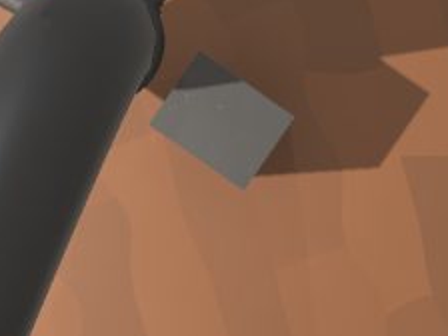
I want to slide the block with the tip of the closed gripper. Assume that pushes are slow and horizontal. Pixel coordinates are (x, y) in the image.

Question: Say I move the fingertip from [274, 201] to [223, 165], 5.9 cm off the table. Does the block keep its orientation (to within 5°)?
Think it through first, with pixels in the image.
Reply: In the image, it goes mostly left.
The center of mass is at [221, 117].
The push's line passes below the center of mass.
Pushing left, below the center of mass, turns it clockwise.
Answer: No
